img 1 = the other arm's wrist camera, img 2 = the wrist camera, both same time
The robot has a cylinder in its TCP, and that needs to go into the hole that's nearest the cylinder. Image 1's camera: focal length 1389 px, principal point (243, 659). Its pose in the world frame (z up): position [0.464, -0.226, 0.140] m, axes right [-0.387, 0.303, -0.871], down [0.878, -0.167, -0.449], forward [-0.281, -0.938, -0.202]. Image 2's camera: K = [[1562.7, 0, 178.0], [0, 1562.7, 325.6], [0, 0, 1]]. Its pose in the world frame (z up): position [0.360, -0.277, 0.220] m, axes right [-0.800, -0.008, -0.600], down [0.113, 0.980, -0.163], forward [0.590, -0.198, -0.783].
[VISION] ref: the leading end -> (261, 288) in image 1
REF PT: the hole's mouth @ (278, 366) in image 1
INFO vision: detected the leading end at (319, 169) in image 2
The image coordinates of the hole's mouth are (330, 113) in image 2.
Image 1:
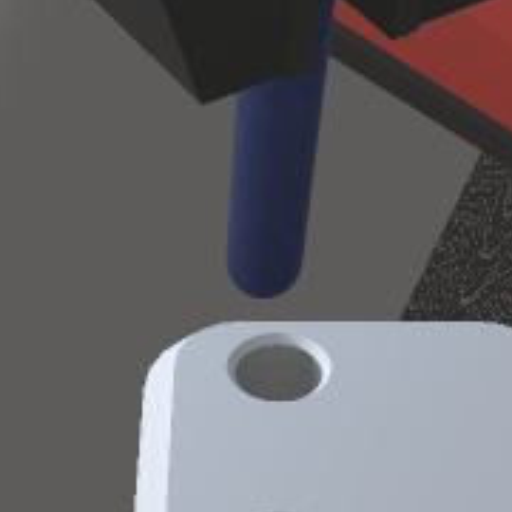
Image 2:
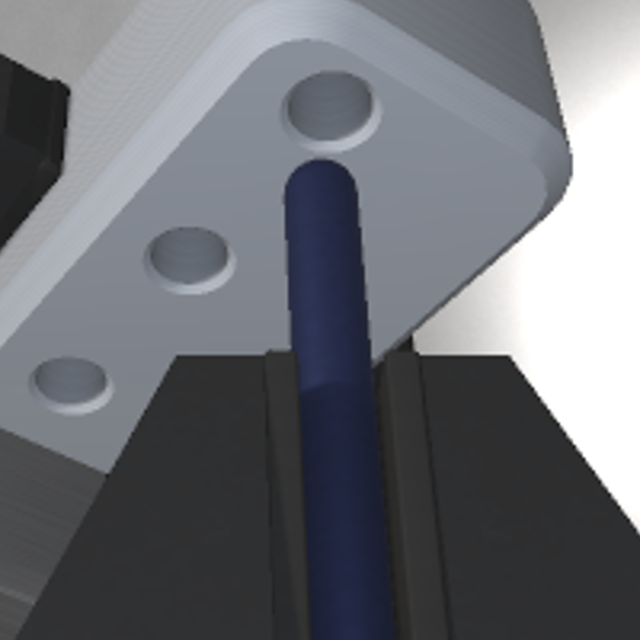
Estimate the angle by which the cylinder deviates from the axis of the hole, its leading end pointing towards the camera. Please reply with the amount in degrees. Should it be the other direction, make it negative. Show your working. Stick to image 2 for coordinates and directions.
Leading end at (319, 169)
30 mm back along its center line: (343, 546)
If it were straight, that would be at (344, 514)
The difference has a component of 34.6 px away from the camera
At about 10.59 px/mm, that's 34.6 / 10.59 = 3.3 mm
Its rear end leans asin(3.3 / 30) = 6° that way, so its leading end points towards the camera
So: +6
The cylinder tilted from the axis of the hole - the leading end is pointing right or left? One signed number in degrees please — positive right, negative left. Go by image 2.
0
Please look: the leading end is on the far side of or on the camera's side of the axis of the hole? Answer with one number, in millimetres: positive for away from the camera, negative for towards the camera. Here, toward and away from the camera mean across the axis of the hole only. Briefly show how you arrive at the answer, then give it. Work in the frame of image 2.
Image 2: leading end at (319, 169), hole at (330, 113)
Image 1: leading end at (261, 288), hole at (278, 366)
Let g be the gap along the axis, d the offset away from image 2's camera, and s the offset to the right in image 2
s ≈ -1.1 mm
In image 2 it looks 3.8 mm out along the axis: 0.62 g + 0.79 d + 0.01 s = 3.8
In image 1 it looks 5.1 mm out along the axis: 0.77 g - 0.47 d + 0.44 s = 5.1
Solving: g = 6.9 mm, d = -0.6 mm
So: -0.6
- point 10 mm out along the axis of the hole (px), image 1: (281, 246)
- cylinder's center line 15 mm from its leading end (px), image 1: (280, 89)
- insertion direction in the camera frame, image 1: [0.00, 0.62, 0.79]
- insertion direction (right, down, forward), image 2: [0.01, -0.72, 0.70]
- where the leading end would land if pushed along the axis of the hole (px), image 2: (314, 107)
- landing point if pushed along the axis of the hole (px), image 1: (260, 369)
